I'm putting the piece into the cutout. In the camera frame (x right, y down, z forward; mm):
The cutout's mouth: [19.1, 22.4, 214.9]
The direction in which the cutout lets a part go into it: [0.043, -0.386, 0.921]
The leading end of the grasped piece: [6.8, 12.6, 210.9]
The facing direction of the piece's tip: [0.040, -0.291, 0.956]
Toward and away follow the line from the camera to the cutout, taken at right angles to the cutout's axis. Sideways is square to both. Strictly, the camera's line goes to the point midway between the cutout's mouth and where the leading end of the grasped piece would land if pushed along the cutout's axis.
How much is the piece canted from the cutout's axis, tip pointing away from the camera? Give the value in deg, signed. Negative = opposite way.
6

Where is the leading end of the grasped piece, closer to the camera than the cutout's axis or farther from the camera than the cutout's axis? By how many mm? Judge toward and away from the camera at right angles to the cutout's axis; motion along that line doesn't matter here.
Closer, 11.1 mm

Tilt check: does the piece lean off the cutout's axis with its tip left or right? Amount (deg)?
0°

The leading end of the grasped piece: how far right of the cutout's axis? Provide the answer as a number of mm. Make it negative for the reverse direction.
-11.7
